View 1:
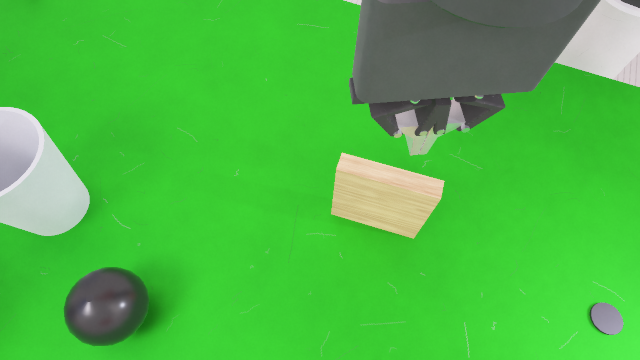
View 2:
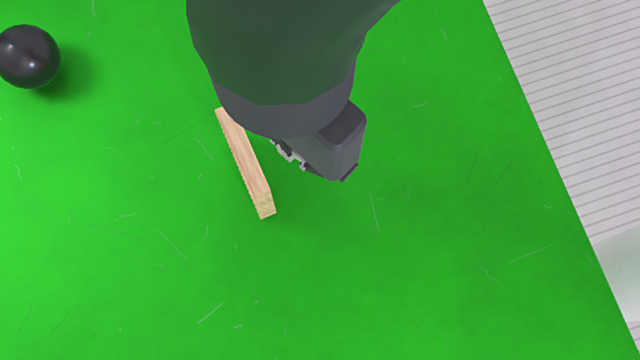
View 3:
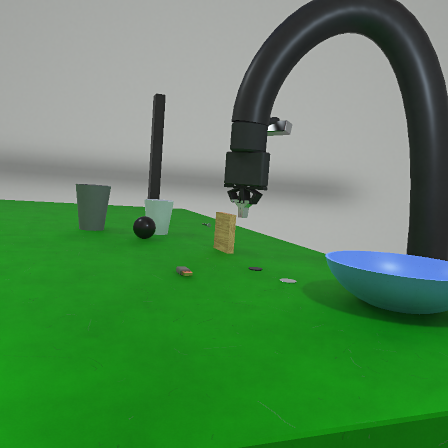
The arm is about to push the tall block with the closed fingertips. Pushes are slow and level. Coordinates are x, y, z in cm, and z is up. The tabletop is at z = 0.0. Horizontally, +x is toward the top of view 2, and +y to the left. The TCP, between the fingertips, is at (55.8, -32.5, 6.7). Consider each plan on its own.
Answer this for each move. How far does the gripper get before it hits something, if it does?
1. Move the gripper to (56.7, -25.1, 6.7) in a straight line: About 1.8 cm
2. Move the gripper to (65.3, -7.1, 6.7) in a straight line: About 2.1 cm
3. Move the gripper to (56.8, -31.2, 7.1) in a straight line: All the way
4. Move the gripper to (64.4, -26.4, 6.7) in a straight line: All the way
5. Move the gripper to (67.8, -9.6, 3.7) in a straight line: About 2.2 cm
